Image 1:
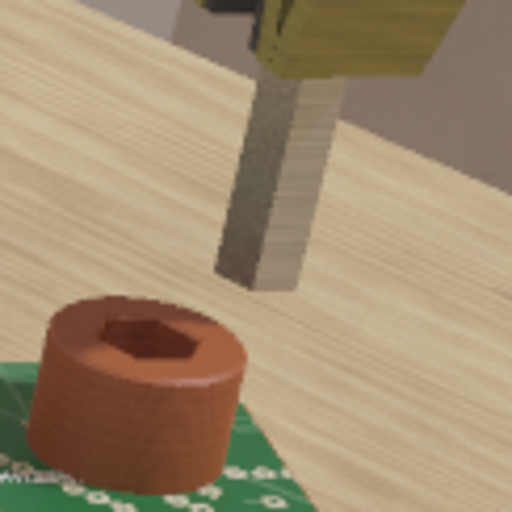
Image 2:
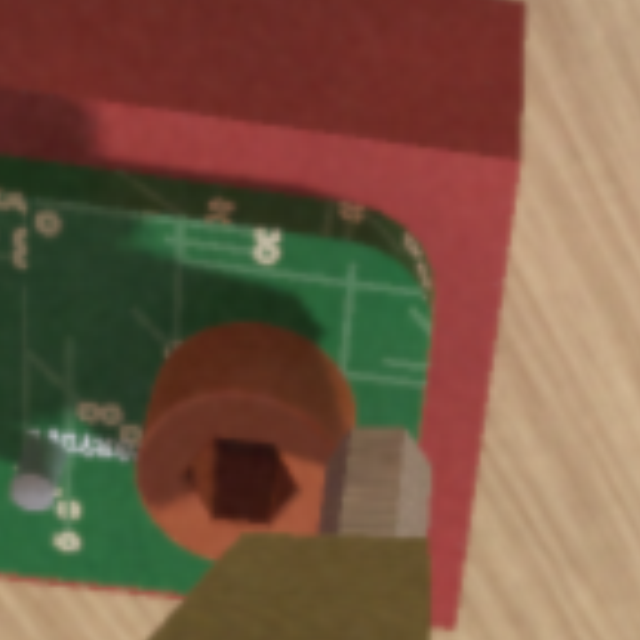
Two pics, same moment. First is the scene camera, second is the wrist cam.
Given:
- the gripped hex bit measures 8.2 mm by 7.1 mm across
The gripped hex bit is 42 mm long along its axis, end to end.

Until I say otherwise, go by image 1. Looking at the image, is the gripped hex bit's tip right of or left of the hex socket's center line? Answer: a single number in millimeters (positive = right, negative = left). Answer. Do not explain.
7.7

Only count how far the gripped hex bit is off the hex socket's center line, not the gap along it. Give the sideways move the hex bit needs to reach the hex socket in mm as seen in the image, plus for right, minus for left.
-7.7 mm

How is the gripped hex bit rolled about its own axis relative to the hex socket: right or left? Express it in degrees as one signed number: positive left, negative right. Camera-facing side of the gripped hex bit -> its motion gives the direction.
-6

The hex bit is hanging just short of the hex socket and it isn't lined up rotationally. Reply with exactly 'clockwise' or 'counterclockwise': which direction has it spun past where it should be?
counterclockwise

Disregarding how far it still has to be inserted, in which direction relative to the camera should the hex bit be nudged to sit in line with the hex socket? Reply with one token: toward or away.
toward
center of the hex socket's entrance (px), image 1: [148, 337]
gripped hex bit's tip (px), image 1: [256, 275]
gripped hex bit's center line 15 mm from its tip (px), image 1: [293, 117]
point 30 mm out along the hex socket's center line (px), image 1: [218, 12]
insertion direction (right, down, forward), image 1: [-0.08, 0.87, 0.49]
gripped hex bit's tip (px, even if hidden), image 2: [379, 462]
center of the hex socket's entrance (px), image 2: [241, 483]
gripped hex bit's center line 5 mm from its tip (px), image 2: [375, 499]
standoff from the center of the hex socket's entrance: 3.3 mm
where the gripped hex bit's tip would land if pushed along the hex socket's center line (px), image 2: [382, 438]
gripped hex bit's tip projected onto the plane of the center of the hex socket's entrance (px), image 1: [248, 310]
